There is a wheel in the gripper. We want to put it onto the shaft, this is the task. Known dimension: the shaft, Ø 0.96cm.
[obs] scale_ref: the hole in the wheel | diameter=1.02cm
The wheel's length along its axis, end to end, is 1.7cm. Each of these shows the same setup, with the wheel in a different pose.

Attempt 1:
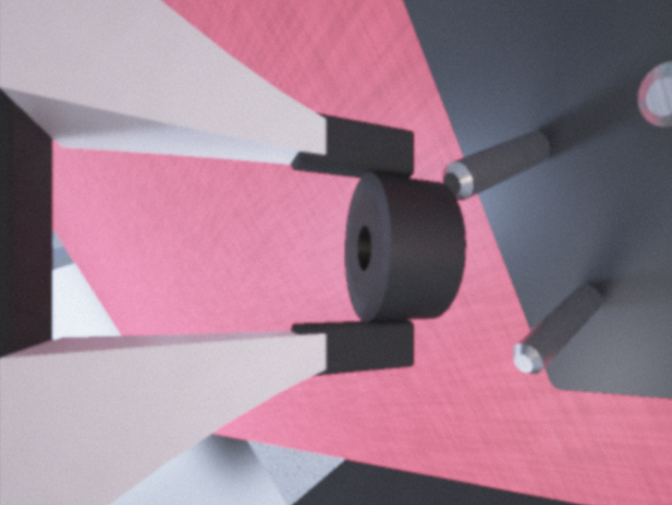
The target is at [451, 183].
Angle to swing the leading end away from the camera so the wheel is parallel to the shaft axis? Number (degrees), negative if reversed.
12.3
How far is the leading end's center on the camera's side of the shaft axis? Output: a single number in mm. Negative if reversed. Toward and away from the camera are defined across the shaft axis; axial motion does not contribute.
-6.8
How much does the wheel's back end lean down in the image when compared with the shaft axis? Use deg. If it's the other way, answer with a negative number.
-27.1
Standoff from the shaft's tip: 8.6 mm

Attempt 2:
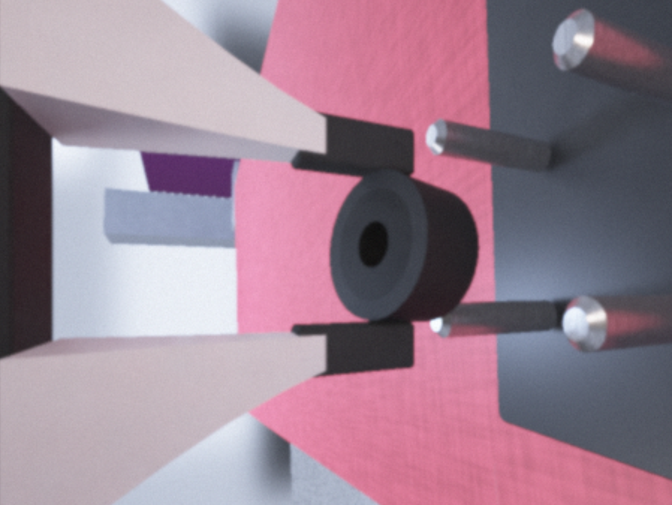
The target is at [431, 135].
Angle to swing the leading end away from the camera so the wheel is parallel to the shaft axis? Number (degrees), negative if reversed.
-17.1
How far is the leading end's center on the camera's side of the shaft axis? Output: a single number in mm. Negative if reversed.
16.2
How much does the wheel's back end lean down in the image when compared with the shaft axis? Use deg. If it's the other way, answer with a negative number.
-9.0
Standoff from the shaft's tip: 5.5 mm

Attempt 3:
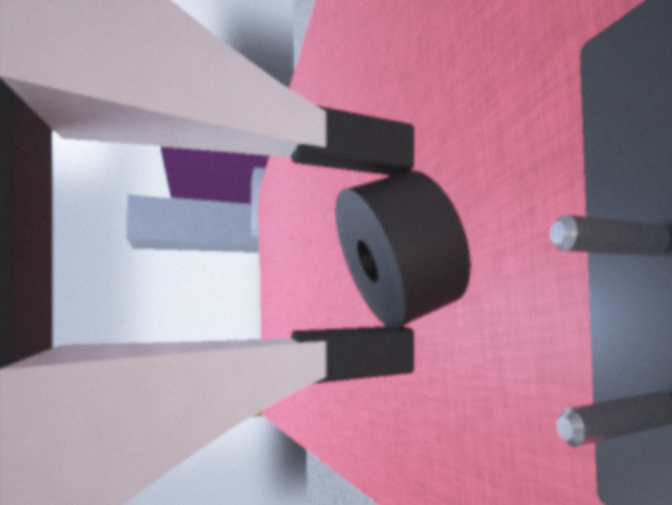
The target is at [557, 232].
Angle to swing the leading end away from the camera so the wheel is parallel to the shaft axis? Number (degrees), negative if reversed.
-3.4
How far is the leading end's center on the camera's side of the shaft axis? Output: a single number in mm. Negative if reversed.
-9.2
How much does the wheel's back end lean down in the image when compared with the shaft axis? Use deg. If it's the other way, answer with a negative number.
20.7
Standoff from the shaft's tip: 31.1 mm

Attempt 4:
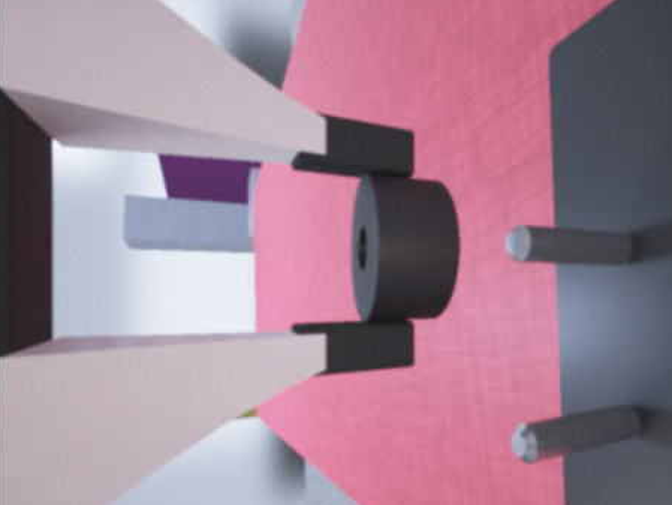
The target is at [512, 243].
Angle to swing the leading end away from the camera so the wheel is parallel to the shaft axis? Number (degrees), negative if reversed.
7.0
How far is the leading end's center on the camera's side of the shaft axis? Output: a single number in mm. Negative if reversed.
-5.2
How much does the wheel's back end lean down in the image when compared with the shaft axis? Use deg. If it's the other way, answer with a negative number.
1.0
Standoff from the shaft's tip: 18.8 mm

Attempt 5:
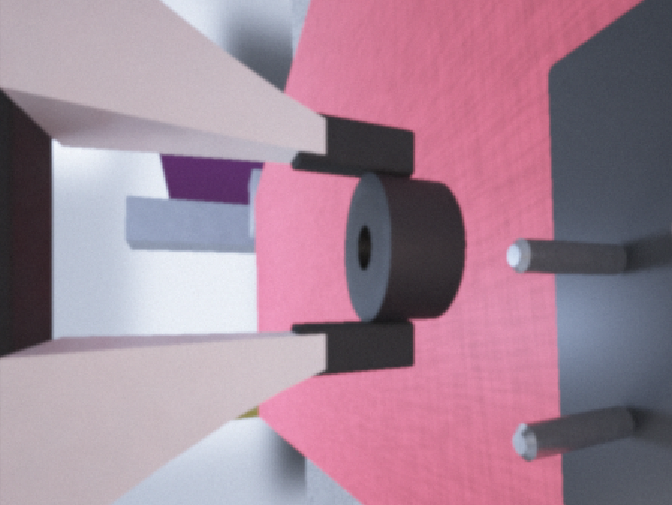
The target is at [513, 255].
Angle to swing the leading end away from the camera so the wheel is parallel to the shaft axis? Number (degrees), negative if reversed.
0.0
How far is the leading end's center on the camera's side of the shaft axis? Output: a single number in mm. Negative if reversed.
0.0
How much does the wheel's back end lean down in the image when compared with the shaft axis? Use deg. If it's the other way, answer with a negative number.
0.0
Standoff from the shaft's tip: 23.8 mm

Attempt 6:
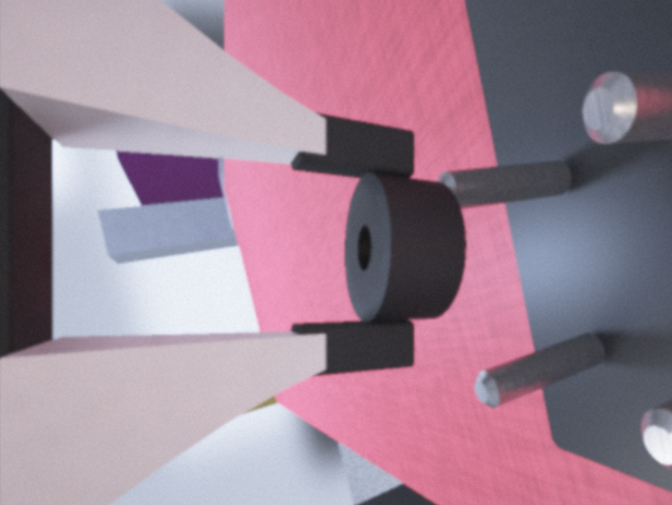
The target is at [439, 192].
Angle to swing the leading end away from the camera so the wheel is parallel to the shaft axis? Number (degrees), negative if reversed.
0.9
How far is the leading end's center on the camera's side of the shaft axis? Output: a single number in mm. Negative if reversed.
-0.7
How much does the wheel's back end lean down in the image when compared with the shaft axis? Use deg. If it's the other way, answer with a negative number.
-11.8
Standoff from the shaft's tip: 3.7 mm

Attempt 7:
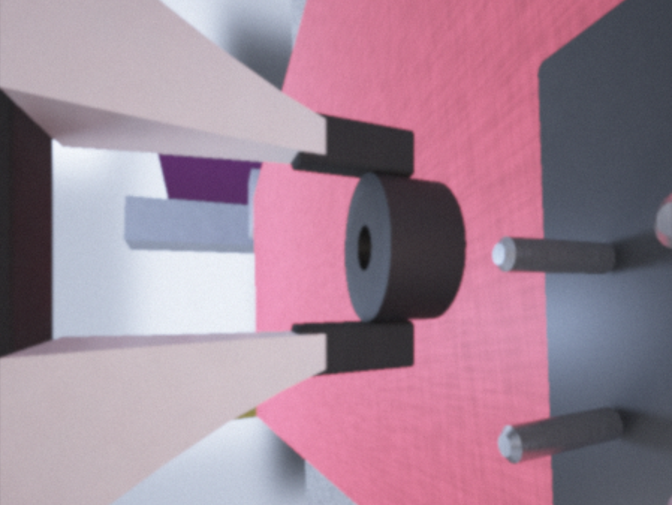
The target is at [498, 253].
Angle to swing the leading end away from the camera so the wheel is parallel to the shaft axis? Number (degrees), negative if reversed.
0.0
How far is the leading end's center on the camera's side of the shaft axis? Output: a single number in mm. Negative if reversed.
0.0
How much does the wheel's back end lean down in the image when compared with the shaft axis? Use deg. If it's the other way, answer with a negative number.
0.0
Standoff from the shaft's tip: 19.0 mm

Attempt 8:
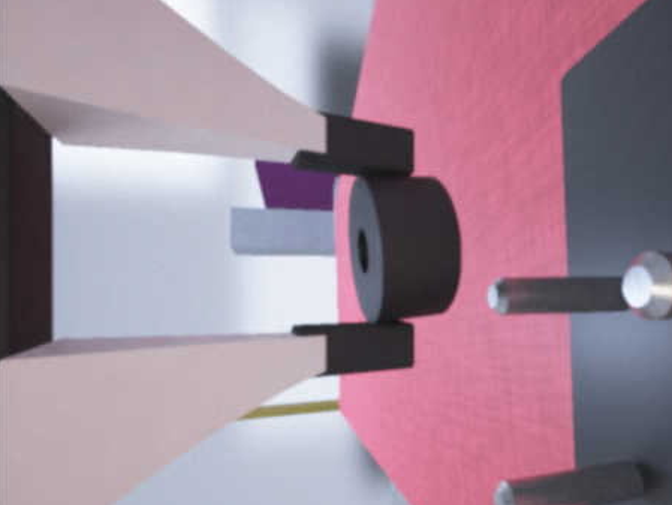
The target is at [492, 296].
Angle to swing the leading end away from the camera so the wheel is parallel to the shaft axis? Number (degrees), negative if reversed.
-4.9
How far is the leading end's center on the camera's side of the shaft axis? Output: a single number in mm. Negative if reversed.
-2.9
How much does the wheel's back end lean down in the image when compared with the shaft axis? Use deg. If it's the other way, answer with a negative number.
5.0
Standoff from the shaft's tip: 13.9 mm
